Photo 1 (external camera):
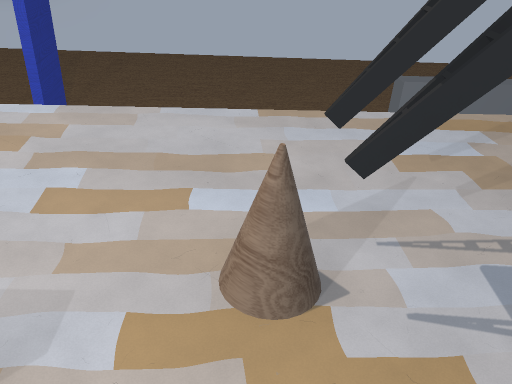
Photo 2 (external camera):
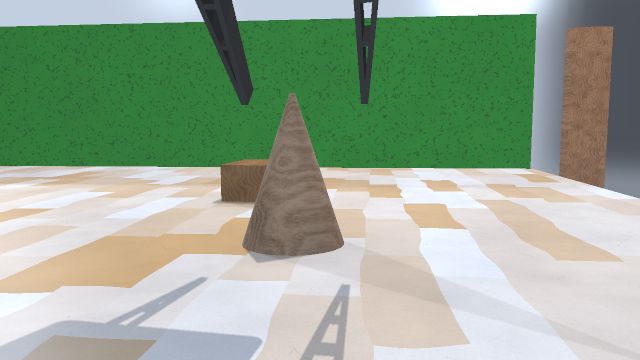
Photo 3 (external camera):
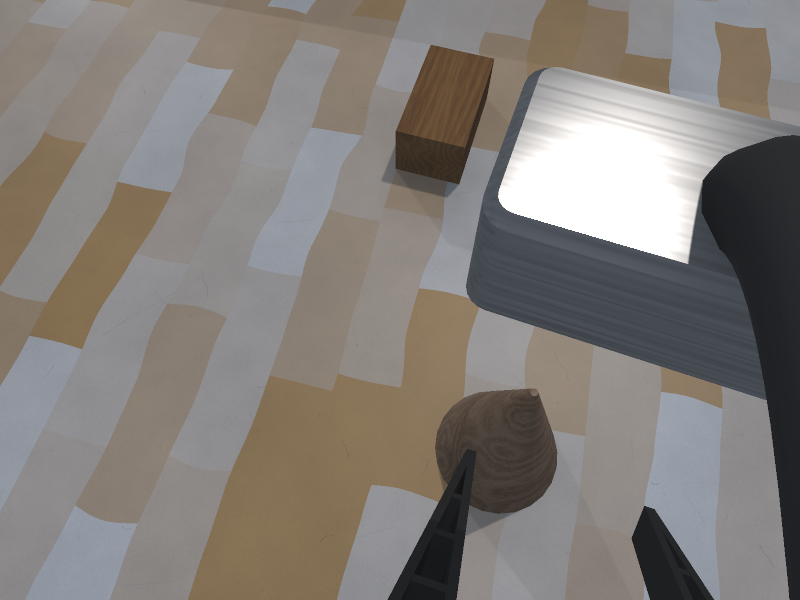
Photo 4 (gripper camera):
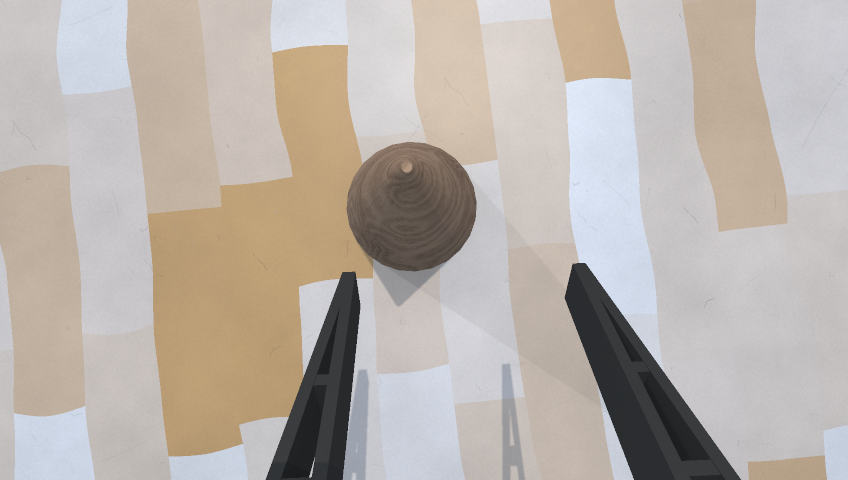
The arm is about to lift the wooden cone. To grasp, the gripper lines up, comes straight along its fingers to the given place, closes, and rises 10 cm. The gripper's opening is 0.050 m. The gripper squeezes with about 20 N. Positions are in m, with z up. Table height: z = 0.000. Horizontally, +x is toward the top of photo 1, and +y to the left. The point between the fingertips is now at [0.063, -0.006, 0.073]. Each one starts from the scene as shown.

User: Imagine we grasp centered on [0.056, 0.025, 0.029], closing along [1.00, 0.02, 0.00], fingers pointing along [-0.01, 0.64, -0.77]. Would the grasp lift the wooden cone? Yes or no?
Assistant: Yes

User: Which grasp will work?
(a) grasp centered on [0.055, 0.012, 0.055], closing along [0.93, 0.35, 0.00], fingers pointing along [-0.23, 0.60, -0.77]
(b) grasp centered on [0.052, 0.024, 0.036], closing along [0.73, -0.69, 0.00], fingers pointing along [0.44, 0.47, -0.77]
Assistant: (b)

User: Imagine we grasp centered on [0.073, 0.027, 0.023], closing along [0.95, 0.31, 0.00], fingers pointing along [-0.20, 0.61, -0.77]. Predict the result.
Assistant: A finger hits the wooden cone on the way in.

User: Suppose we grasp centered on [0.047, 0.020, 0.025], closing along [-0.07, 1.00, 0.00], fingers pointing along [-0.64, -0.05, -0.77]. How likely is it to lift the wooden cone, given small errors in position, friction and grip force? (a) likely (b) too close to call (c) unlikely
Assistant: a

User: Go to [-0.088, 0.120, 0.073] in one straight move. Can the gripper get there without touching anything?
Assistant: No.

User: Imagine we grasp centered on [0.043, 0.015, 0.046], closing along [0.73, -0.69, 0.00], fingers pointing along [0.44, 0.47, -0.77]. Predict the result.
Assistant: It slips out as the fingers close.

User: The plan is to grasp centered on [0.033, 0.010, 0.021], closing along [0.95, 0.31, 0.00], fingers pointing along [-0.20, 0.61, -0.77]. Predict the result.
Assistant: A finger hits the wooden cone on the way in.

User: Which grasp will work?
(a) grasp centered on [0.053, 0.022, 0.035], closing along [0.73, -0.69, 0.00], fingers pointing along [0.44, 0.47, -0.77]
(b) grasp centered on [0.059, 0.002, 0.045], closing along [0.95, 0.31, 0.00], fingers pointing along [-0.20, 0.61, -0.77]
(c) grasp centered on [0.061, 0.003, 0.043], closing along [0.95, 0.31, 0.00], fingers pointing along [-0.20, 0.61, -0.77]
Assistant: (a)

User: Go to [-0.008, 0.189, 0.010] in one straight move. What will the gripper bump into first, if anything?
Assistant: The block

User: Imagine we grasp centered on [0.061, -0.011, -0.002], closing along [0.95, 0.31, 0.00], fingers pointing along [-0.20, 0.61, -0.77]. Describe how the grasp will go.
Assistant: A finger hits the table on the way in.

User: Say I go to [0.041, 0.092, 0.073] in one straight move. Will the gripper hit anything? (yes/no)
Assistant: no

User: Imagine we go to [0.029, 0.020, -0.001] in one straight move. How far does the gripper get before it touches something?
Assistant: About 0.055 m
